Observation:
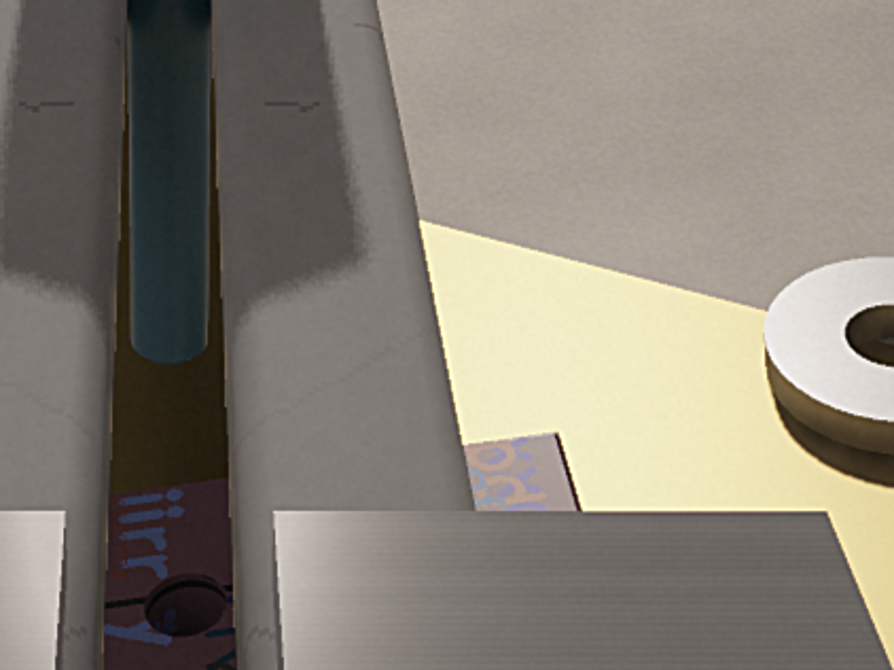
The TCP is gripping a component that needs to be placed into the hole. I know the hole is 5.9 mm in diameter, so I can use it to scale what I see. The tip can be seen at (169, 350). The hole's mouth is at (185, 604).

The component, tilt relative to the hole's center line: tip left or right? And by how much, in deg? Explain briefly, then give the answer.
Tip at (169, 350)
20 mm back along its center line: (169, 85)
If it were straight, that would be at (121, 96)
The difference has a component of 49.6 px right
At about 16.15 px/mm, that's 49.6 / 16.15 = 3.1 mm
Its tail end leans asin(3.1 / 20) = 9° that way, so its tip points left
=> 9 degrees left
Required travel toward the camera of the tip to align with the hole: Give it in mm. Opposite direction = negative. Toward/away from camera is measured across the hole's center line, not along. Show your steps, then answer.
Tip at (169, 350), hole at (185, 604)
Gap along the axis ≈ 21.8 mm
Pushed straight in, it lands at (215, 591)
Its miss has a component of 6.9 px away from the camera
Scale that way ≈ 10.44 px/mm
Offset = 6.9 / 10.44 = 0.7 mm
=> +0.7
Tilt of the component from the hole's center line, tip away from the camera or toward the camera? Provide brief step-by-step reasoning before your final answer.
If it were straight, the component would be seen about 52° from end-on
It's seen about 54° from end-on
Its tail end leans 54 - 52 = 2° away from the camera, so its tip points toward the camera
=> Toward
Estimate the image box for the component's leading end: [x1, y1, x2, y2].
[144, 335, 194, 365]
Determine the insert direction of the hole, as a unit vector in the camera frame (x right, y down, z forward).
[0.15, 0.87, 0.46]
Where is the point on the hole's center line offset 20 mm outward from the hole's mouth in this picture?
(141, 384)
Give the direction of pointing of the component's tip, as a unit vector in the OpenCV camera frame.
[0.00, 0.91, 0.42]
